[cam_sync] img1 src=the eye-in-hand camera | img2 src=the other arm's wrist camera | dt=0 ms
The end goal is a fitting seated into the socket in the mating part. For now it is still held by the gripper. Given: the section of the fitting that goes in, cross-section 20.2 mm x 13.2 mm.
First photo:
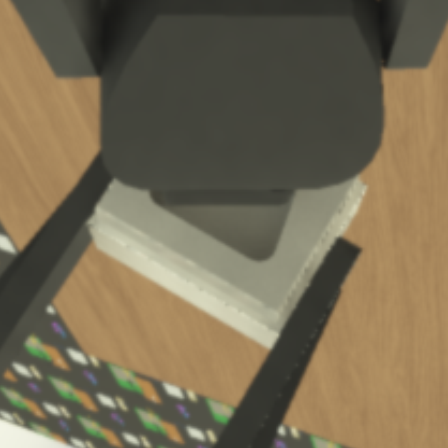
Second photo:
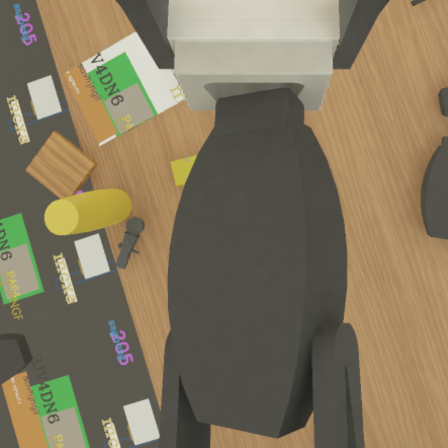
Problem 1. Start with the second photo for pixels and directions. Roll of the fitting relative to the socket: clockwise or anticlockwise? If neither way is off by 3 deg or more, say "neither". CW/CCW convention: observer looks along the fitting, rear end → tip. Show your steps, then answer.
Across its tip, its midline runs from [231, 106] to [299, 95]
Matched to the socket, that would run from [224, 99] to [303, 102]
So it's rolled about 32° anticlockwise
Answer: Anticlockwise
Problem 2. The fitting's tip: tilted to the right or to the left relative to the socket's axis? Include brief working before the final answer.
Tip at [264, 100]
50 mm back along its center line: [255, 322]
If it were straight, that would be at [264, 322]
The difference has a component of 9.3 px to the left
At about 4.64 px/mm, that's 9.3 / 4.64 = 2.0 mm
Its rear end leans asin(2.0 / 50) = 2° that way, so its tip points to the right
Answer: Right
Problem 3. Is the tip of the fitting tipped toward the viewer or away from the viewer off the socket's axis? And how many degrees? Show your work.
If it were straight, the fitting would be seen about 72° from end-on
It's seen about 72° from end-on
Its rear end leans 72 - 72 = 0°
Answer: 0 deg
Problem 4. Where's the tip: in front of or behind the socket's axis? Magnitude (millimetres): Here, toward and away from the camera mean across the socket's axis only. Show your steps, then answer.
The second photo: tip at [264, 100], socket at [254, 94]
The first photo: tip at [226, 166], socket at [228, 191]
Let g be the gap along the axis, d the offset away from the second photo's camera, and s the offset to the right in the second photo
s ≈ 2.3 mm
In the second photo it looks 1.6 mm out along the axis: 0.95 g + 0.32 d = 1.6
In the first photo it looks 3.9 mm out along the axis: 0.29 g + 0.83 d + 0.47 s = 3.9
Solving: g = 0.6 mm, d = 3.2 mm
Answer: 3.2 mm behind
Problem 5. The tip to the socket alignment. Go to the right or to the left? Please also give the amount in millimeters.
2.3 mm left
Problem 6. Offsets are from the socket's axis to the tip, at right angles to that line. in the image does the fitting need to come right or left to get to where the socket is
left
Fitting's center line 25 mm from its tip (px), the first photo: [233, 113]
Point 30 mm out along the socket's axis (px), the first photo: [230, 126]
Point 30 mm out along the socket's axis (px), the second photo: [253, 224]
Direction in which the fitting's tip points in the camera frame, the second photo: [0.04, -0.97, 0.24]
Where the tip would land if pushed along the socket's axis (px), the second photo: [264, 98]
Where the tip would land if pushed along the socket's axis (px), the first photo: [226, 167]
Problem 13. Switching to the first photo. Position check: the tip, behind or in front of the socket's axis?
Behind
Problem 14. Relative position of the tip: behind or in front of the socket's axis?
Behind
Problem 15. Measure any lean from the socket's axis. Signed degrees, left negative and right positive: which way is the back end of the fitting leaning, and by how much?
+2°
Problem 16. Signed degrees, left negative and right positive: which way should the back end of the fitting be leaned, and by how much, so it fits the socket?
-2°
